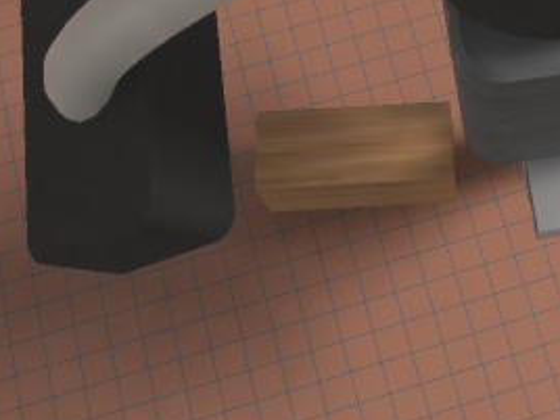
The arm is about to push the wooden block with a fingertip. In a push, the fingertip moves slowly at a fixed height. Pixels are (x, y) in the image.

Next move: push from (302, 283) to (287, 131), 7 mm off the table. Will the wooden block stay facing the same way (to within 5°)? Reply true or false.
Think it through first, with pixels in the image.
In the image, it goes mostly up.
The center of mass is at (358, 157). Projected to the push's height, it's at (360, 162).
The push's line passes left of the center of mass.
Pushing up, left of the center of mass, turns it clockwise.
Answer: false
